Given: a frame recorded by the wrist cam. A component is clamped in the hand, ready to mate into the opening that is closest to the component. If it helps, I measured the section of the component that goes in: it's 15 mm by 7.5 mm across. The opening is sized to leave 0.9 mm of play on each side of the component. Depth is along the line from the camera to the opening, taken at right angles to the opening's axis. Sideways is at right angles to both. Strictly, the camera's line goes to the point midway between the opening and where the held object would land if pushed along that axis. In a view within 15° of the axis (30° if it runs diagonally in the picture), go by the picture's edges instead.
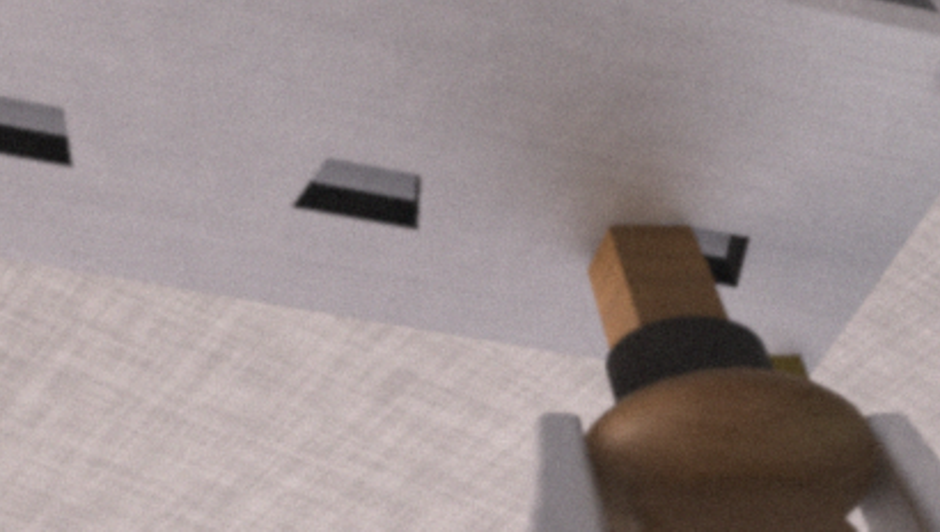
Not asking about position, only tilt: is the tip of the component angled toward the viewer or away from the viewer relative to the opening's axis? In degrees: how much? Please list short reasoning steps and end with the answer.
If it were straight, the component would be seen about 47° from end-on
It's seen about 44° from end-on
Its back end leans 47 - 44 = 3° toward the viewer, so its tip points away from the viewer
=> away, 3°
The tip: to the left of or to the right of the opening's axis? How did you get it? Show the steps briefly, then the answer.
Tip at [645, 245], opening at [692, 253]
Gap along the axis ≈ 0.4 mm
Pushed straight in, it lands at [644, 243]
Its miss has a component of 42.2 px to the left
Scale that way ≈ 7.61 px/mm
Offset = 42.2 / 7.61 = 5.5 mm
=> left
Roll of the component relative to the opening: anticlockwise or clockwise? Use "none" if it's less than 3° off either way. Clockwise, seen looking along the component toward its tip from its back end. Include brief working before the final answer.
Across its tip, its midline runs from [593, 245] to [697, 245]
Matched to the opening, that would run from [596, 236] to [693, 255]
So it's rolled about 14° anticlockwise
=> anticlockwise
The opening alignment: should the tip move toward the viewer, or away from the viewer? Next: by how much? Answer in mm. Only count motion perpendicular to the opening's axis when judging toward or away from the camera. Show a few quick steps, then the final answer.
Tip at [645, 245], opening at [692, 253]
Gap along the axis ≈ 0.4 mm
Pushed straight in, it lands at [644, 243]
Its miss has a component of 22.9 px toward the viewer
Scale that way ≈ 5.23 px/mm
Offset = 22.9 / 5.23 = 4.4 mm
=> away, 4.4 mm
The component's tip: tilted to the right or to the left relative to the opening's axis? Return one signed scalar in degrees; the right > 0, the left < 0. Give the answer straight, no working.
-1
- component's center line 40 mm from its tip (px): [734, 500]
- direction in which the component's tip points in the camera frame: [0.00, -0.50, 0.87]
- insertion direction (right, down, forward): [-0.01, -0.55, 0.83]
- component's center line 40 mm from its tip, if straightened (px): [733, 514]
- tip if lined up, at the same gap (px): [693, 255]
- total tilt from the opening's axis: 4°
